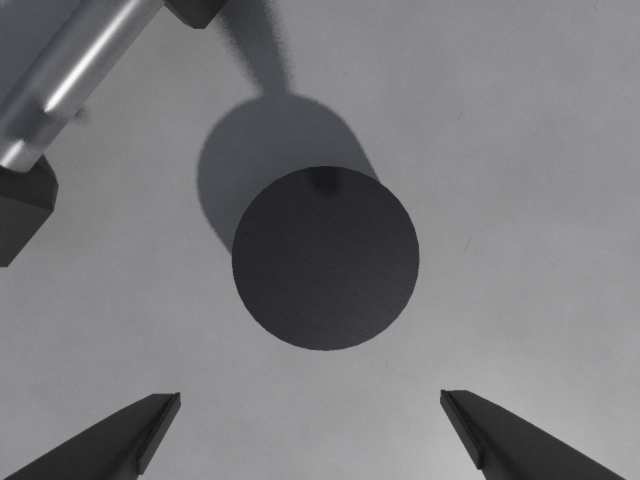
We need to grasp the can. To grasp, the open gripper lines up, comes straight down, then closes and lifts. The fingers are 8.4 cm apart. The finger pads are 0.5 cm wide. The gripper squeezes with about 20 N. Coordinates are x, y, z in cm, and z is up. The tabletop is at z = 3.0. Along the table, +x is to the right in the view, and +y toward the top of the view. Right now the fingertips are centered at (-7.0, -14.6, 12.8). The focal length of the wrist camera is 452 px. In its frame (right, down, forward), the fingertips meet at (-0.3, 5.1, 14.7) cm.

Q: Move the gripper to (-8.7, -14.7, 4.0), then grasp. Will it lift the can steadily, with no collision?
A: No.

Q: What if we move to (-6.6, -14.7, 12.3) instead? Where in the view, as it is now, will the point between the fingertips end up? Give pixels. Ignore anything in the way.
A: (320, 393)

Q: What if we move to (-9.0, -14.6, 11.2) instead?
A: (255, 376)
